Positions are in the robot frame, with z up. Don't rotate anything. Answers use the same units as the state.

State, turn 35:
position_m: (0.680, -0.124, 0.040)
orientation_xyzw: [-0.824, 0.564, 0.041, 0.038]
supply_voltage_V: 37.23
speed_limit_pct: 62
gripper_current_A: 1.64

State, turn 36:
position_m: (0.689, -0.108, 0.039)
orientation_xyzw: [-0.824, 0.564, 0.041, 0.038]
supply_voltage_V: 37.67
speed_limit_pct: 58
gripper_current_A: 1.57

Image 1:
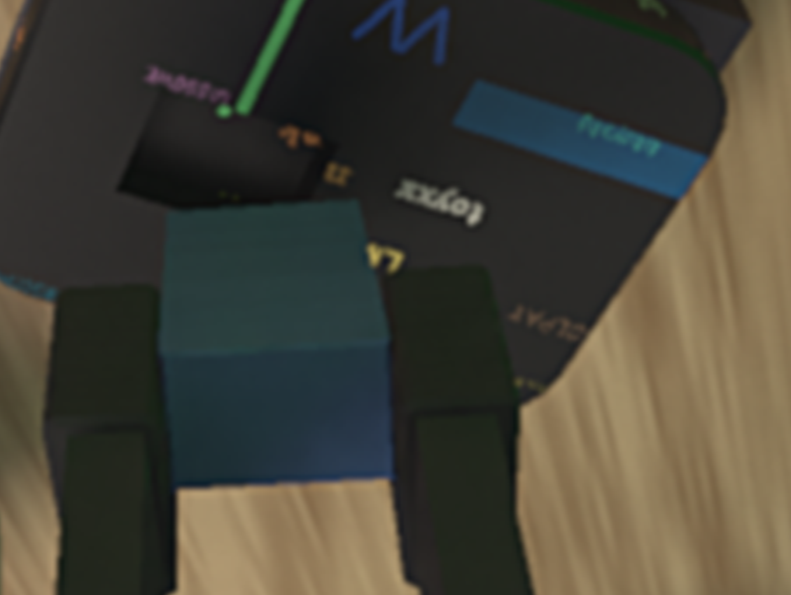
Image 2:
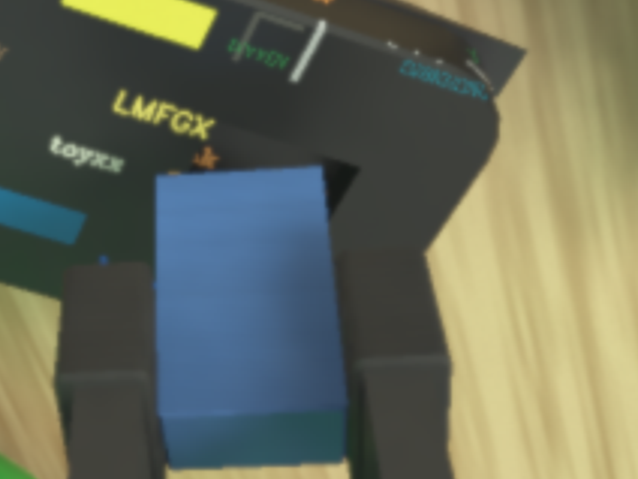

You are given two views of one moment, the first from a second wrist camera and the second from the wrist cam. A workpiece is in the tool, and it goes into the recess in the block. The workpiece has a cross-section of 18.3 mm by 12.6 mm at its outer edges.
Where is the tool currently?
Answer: (0.689, -0.108, 0.039)
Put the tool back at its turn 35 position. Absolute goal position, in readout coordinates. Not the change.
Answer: (0.680, -0.124, 0.040)
